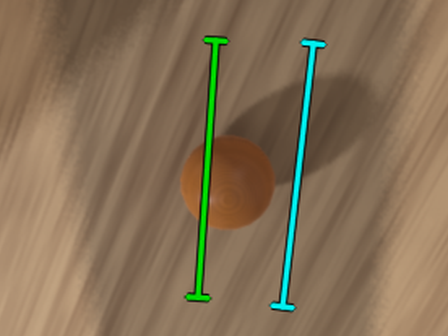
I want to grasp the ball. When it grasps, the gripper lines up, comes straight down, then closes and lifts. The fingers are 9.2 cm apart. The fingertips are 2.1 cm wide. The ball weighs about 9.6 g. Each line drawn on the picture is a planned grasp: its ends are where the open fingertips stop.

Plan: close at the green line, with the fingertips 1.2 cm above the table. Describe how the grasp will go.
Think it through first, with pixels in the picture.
Open fingertips: [198, 297] and [215, 40]
Way in: clear.
The fingers overlap it by 1.9 cm from their tips.
Width at the pads: 3.1 cm
Once gripped, the pads press on it head-on.
Weight: about 9.6 g
Center of mass: [227, 182], 0.7 cm horizontally from the middle of where it's gripped
The pads can hold that.
Answer: It's held firmly, and lifts cleanly.
